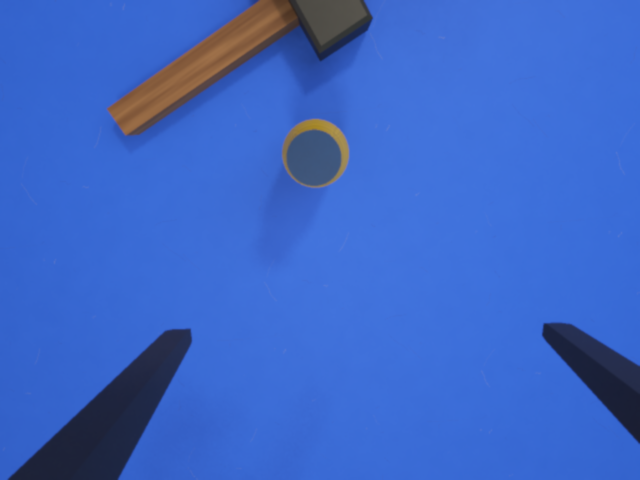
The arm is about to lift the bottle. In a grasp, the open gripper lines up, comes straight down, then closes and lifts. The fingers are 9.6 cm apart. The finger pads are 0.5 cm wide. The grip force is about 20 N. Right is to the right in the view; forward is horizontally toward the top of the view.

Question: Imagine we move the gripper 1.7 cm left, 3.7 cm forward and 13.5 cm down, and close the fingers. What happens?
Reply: It's held firmly, and lifts cleanly.
